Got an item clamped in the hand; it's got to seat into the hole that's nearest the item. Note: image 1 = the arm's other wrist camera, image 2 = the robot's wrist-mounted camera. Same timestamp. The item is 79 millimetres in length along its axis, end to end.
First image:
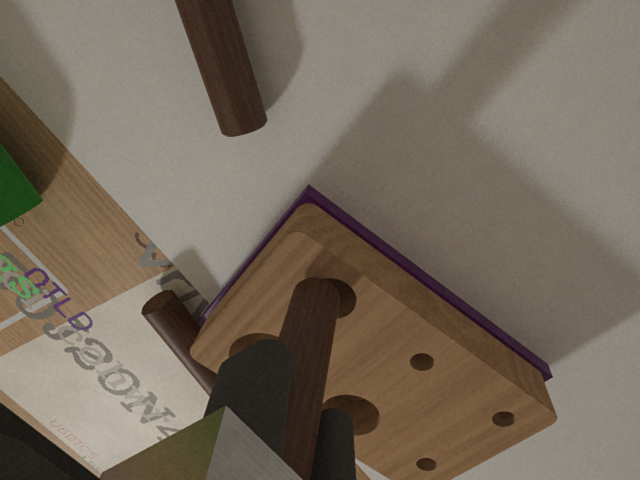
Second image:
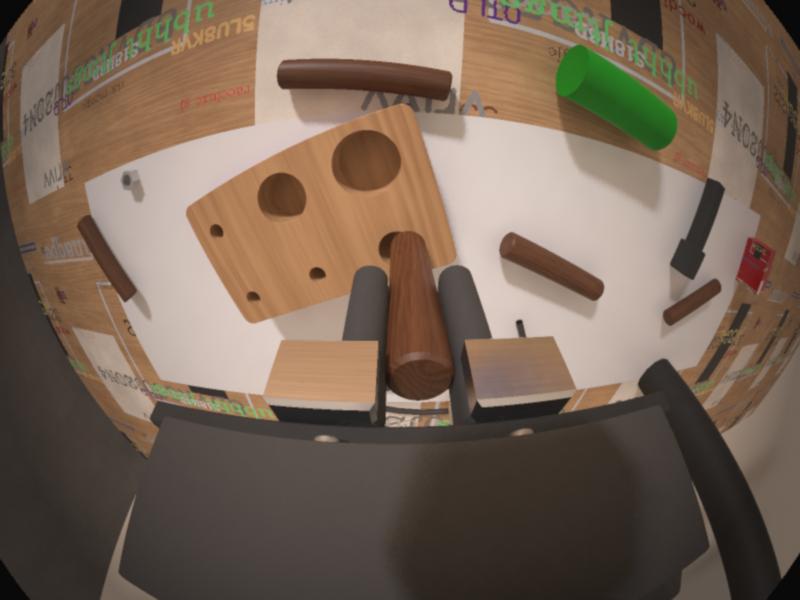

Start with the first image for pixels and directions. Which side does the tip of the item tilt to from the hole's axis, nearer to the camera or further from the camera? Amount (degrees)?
0°
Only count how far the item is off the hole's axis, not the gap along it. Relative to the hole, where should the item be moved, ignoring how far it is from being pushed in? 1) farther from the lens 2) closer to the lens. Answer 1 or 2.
1
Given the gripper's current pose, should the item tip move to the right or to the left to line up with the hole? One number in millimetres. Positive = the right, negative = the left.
4.9
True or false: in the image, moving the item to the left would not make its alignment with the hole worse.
False
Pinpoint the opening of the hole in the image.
(331,299)
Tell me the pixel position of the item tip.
(316,295)
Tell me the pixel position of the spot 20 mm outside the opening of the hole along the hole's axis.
(323,340)
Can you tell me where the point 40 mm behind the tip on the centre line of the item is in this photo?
(293,390)
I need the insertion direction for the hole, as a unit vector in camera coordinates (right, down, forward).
[0.14, -0.50, 0.86]
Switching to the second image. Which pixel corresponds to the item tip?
(408,246)
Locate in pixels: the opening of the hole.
(397,249)
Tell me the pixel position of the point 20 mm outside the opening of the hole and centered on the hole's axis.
(397,267)
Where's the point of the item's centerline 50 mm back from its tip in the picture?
(414,308)
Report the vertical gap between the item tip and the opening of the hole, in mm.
2.3 mm
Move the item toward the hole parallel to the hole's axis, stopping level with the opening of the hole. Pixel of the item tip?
(408,244)
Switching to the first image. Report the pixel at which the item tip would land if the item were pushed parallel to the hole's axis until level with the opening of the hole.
(317,291)
